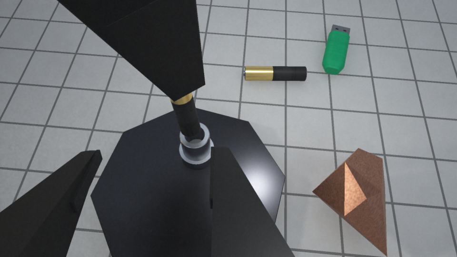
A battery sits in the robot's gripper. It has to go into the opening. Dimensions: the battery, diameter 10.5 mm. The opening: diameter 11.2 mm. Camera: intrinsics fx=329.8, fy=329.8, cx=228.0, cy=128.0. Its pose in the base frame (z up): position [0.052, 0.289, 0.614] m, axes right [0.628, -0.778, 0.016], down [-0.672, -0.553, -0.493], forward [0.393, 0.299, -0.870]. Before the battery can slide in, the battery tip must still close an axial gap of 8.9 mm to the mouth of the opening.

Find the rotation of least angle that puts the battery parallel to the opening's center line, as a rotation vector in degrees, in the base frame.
[11, -3, 0]
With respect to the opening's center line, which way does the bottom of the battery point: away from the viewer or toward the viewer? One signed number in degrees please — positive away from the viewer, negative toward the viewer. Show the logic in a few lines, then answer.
If it were straight, the battery would be seen about 30° from end-on
It's seen about 41° from end-on
Its upper end leans 41 - 30 = 11° away from the viewer, so its bottom points toward the viewer
So: -11
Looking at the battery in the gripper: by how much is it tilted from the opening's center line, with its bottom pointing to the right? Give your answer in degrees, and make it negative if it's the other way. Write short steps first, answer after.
Bottom at [190, 129]
20 mm back along its center line: [183, 102]
If it were straight, that would be at [187, 108]
The difference has a component of 3.3 px to the left
At about 2.14 px/mm, that's 3.3 / 2.14 = 1.5 mm
Its upper end leans asin(1.5 / 20) = 4° that way, so its bottom points to the right
So: 4
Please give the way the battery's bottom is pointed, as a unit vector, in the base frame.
[-0.06, -0.19, -0.98]
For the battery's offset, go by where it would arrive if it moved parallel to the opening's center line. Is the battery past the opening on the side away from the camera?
No
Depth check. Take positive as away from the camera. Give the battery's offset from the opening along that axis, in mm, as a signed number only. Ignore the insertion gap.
-1.3
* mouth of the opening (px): [194, 134]
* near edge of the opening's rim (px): [196, 143]
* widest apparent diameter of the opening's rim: 21 px
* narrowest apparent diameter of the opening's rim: 18 px
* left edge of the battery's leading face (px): [181, 131]
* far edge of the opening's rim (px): [193, 125]
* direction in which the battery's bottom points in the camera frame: [0.09, 0.63, 0.77]
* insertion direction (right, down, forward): [-0.02, 0.49, 0.87]
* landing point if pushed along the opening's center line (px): [192, 137]
